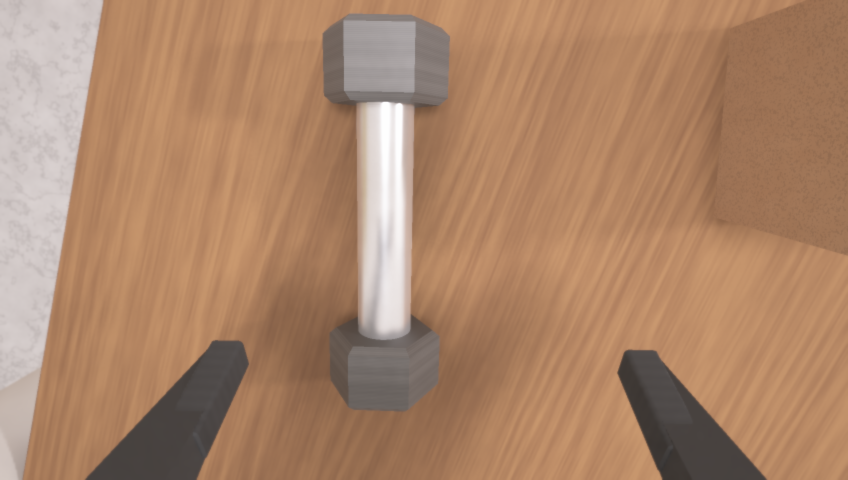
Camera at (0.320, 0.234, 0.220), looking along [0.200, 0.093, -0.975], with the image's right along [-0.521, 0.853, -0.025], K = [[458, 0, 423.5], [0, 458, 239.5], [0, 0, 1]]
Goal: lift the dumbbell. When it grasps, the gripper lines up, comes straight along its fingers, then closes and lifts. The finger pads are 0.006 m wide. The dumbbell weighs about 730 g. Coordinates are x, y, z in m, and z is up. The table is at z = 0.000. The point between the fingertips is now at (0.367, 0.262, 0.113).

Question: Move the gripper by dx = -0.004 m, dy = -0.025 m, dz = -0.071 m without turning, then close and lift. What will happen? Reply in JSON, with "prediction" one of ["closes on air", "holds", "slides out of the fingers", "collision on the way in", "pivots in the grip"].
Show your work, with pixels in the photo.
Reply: Open fingertips: (268, 233) and (505, 237)
Their height above the table: 0.042 m
Way in: clear.
Between the pads: nothing. They close 0.007 m short of it.
Answer: {"prediction": "closes on air"}
